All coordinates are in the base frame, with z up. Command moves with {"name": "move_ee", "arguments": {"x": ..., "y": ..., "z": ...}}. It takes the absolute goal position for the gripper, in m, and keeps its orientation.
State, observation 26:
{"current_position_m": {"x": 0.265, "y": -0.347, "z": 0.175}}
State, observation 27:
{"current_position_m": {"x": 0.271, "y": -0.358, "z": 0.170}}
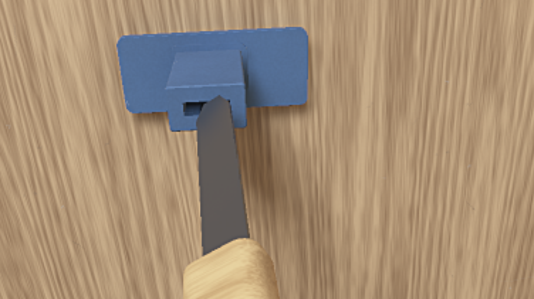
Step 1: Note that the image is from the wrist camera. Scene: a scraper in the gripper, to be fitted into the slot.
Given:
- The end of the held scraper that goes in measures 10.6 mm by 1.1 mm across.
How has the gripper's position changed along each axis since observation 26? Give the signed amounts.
{"x": 0.006, "y": -0.011, "z": -0.005}
